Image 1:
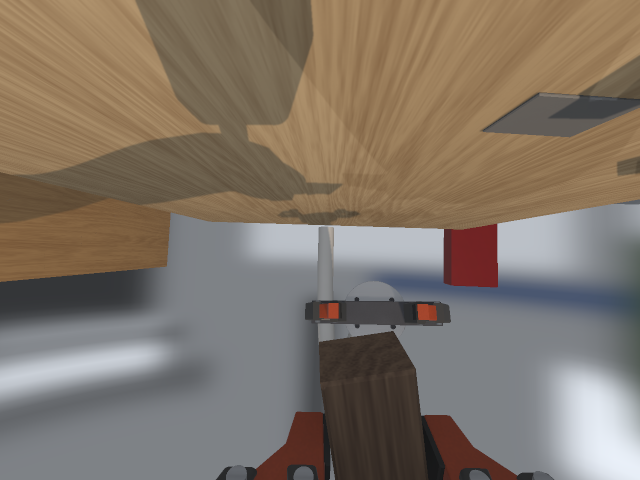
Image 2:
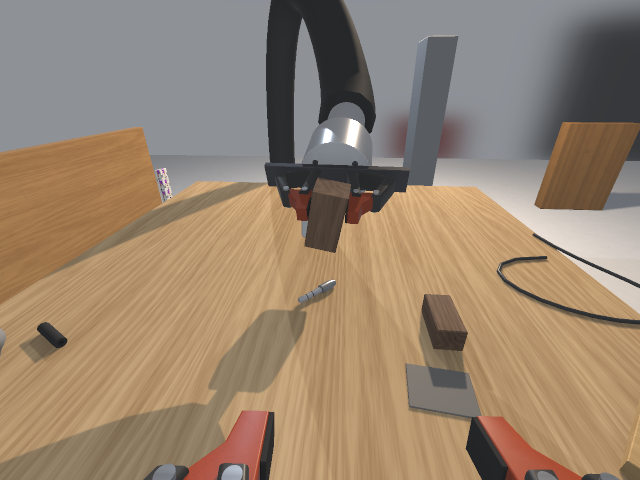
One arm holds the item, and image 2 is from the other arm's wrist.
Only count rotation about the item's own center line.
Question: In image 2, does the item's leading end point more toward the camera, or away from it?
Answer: Toward
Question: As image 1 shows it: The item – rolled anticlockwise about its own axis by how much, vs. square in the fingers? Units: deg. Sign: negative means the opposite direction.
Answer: 11
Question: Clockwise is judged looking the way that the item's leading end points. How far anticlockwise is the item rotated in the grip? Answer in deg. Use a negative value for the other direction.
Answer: 11
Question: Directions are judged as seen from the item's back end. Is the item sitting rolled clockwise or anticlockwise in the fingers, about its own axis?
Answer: Anticlockwise
